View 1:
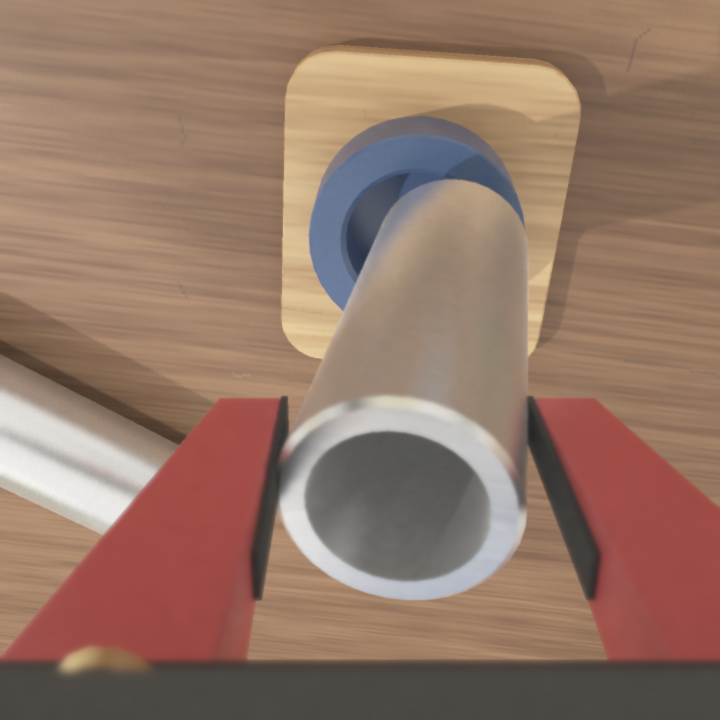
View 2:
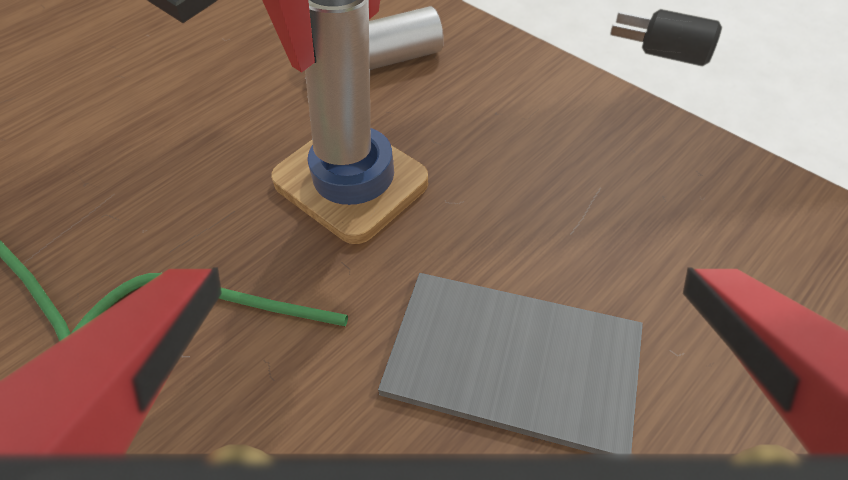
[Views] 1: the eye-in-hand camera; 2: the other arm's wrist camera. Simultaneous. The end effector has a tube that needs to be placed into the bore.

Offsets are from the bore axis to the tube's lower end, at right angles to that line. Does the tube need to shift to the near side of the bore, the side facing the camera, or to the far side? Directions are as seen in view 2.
far
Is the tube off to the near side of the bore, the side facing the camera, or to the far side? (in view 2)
near
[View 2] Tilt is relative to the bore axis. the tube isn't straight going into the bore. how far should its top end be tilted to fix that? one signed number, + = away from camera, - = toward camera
-5°
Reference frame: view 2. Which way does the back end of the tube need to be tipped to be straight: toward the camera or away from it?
The back end needs to be tipped toward the camera.
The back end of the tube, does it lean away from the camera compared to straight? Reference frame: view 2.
Yes
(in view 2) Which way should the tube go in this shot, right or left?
It should go right.
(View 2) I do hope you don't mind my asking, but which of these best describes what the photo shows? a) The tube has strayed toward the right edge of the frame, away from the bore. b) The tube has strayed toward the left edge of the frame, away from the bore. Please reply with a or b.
b
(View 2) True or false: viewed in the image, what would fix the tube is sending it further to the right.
True
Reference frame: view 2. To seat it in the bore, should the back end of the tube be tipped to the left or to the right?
left
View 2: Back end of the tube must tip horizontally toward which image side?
Left
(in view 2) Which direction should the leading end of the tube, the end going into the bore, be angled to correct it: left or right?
right
